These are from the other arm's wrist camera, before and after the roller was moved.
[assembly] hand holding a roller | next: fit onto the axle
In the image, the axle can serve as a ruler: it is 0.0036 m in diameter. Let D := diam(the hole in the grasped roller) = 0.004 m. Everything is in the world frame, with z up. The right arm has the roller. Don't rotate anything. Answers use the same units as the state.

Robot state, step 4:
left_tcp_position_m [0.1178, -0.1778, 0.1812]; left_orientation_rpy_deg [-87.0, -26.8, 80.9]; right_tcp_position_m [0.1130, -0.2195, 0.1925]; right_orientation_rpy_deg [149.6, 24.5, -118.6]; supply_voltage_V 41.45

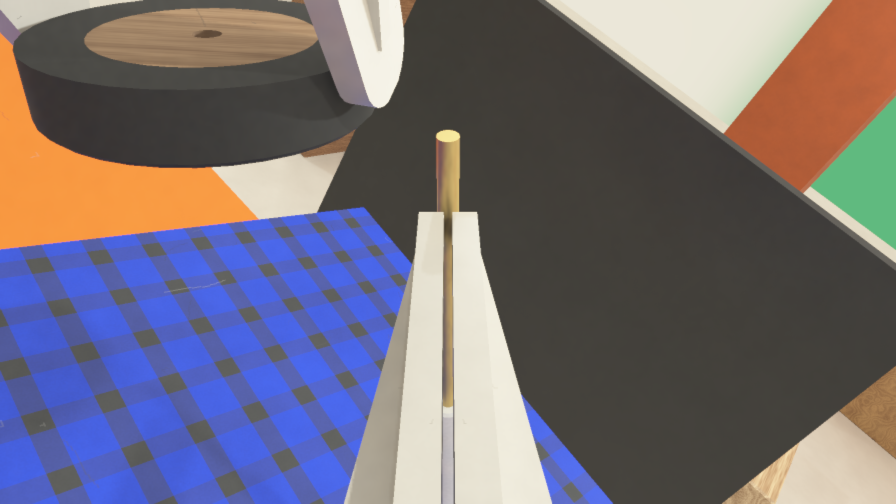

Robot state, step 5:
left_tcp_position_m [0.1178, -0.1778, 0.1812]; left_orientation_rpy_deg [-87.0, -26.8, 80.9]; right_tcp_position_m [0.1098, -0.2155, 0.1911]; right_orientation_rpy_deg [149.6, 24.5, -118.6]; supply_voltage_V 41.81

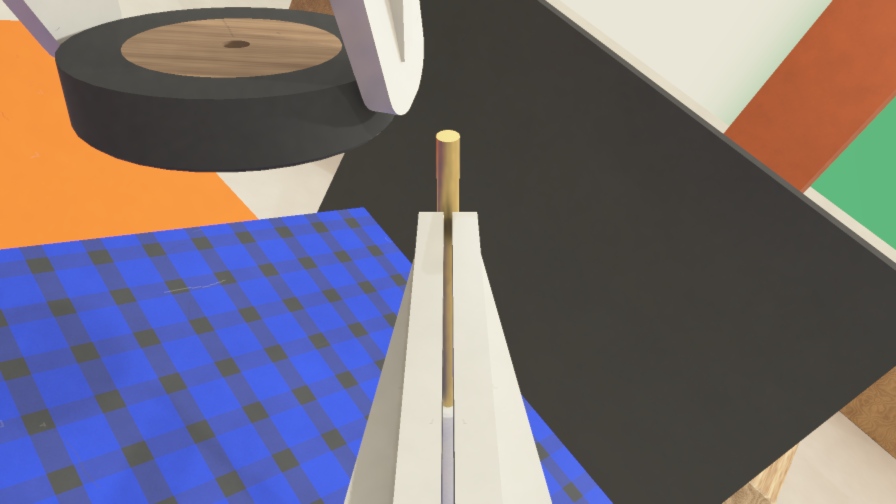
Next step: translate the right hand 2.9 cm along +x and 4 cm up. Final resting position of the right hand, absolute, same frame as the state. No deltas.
[0.1388, -0.2155, 0.2311]
